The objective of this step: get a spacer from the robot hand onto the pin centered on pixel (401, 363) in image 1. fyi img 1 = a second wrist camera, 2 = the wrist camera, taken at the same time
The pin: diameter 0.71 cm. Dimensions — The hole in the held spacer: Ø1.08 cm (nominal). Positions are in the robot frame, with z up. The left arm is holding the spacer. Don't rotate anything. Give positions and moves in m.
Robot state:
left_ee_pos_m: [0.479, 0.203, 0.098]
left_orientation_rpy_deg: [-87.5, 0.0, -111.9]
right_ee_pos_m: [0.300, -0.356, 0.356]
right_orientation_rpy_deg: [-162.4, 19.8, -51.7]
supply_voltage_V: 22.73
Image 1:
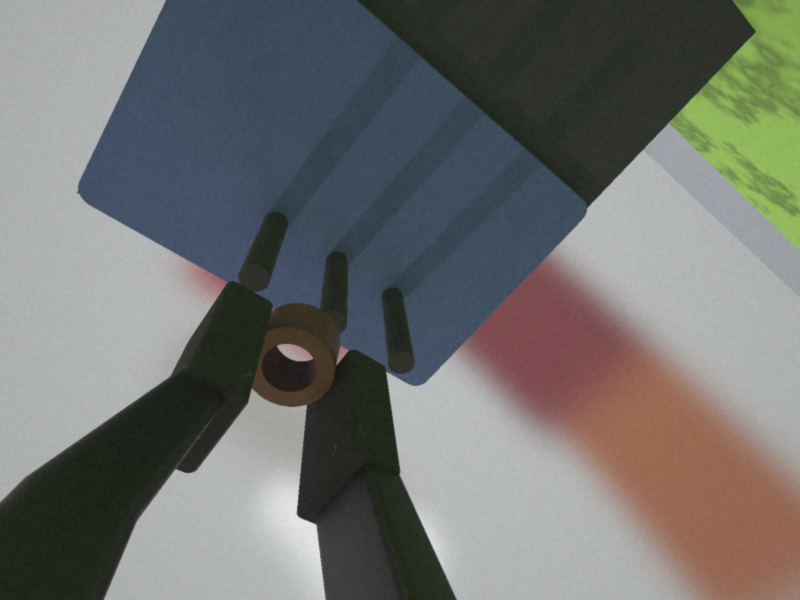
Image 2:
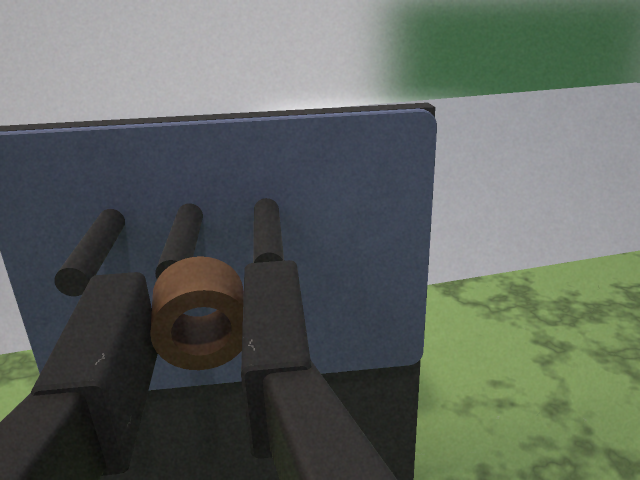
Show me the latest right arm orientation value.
[-162.4, 19.8, -51.7]
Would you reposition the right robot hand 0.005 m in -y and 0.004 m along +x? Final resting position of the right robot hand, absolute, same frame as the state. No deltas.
[0.304, -0.361, 0.356]
